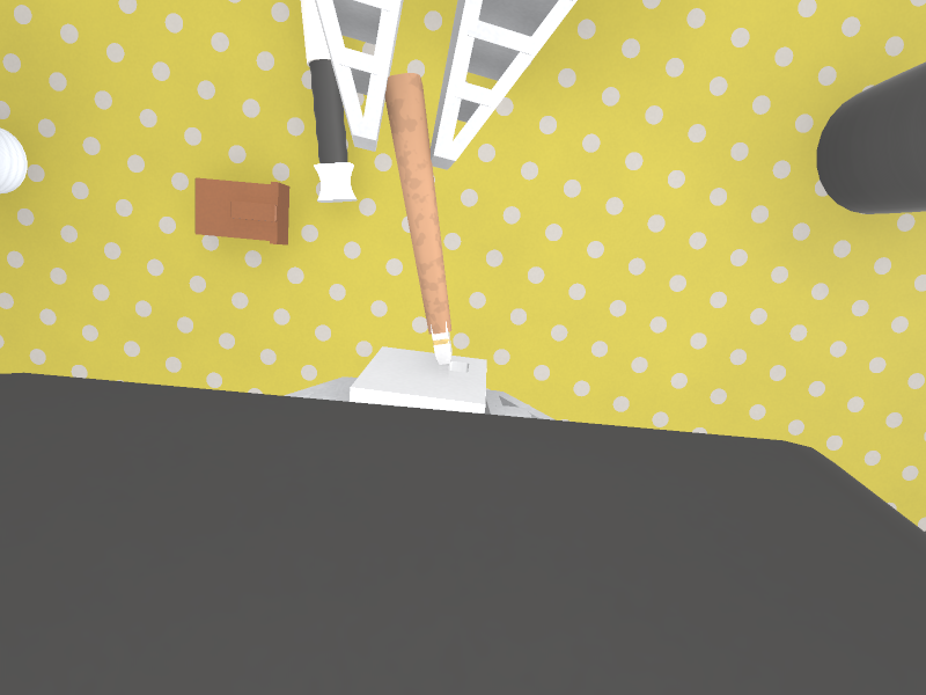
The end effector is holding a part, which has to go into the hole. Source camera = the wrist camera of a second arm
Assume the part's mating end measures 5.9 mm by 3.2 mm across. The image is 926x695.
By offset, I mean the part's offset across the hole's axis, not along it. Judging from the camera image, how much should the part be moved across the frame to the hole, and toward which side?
2.8 mm toward the right

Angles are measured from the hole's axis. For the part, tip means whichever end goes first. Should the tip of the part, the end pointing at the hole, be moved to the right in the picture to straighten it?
No

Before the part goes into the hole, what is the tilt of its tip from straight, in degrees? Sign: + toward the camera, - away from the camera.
+8°
